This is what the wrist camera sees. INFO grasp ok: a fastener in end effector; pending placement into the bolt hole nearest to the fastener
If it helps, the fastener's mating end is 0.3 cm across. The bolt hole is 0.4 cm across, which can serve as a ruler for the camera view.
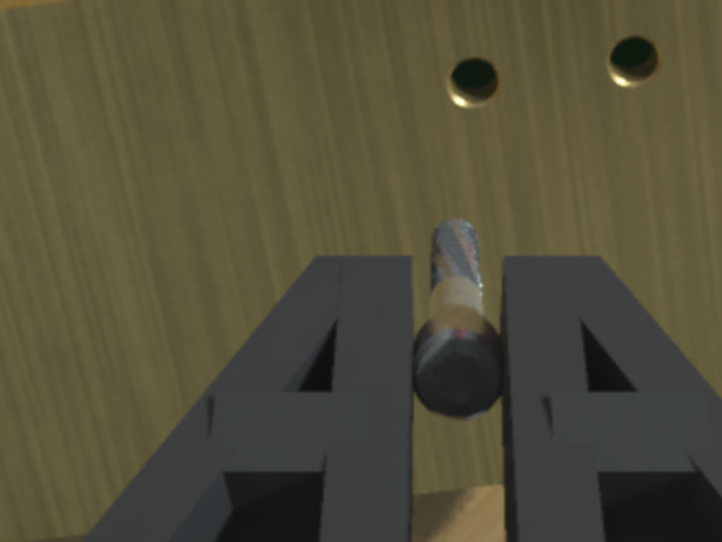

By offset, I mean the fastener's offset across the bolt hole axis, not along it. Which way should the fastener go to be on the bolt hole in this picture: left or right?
right
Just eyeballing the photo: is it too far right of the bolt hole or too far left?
It's too far left.
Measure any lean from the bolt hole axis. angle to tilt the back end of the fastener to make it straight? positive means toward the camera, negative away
-13°
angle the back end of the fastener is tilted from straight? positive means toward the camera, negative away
+13°
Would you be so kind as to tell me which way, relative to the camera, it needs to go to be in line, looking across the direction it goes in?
Away from the camera
